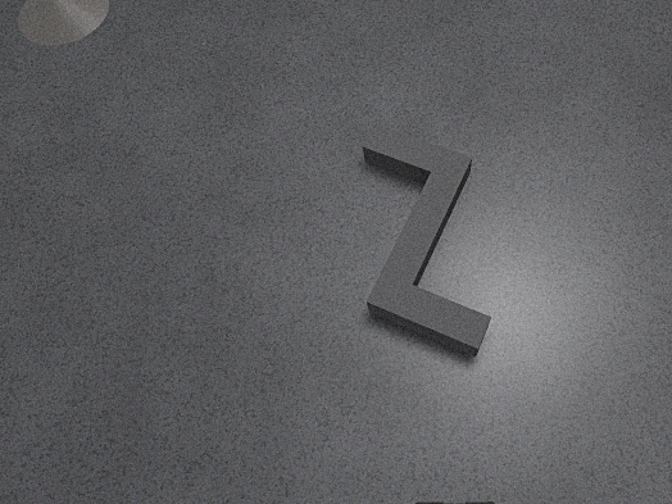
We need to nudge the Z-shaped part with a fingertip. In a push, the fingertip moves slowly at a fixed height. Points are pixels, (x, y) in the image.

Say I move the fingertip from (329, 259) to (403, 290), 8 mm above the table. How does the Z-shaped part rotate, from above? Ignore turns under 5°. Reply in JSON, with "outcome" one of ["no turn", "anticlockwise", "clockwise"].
{"outcome": "anticlockwise"}
